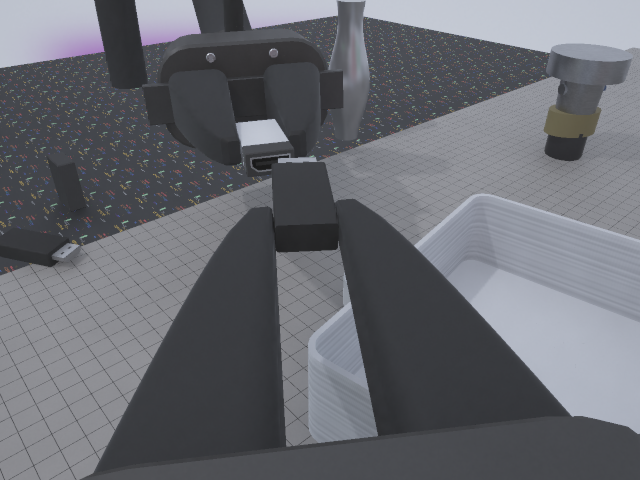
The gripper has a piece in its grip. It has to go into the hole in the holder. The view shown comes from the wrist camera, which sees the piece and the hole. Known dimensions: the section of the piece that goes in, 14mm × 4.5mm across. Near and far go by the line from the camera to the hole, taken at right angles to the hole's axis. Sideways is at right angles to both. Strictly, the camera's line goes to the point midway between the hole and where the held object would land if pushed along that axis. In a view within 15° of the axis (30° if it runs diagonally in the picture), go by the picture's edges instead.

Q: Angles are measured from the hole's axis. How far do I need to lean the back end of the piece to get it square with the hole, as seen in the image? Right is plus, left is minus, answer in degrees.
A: 10.4°

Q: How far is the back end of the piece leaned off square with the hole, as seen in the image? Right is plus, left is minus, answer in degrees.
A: -10.4°

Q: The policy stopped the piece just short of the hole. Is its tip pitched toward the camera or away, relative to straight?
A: Its tip is pitched toward the camera.
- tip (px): (296,162)
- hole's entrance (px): (270,163)
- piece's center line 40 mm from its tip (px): (304,221)
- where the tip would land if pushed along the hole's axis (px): (293,157)
